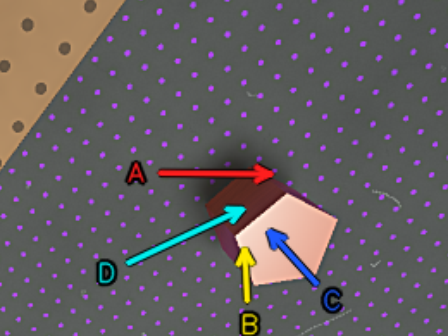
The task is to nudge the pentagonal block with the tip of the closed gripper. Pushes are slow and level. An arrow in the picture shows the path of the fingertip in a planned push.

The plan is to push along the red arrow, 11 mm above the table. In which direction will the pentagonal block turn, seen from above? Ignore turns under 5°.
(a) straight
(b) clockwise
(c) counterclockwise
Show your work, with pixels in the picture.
The push goes from (160, 173) to (270, 174).
In the picture, it goes mostly right.
The center of mass is at (266, 225). Projected to the push's height, it's at (258, 218).
The push's line passes above the center of mass.
Pushing right, above the center of mass, turns it clockwise.
Answer: b
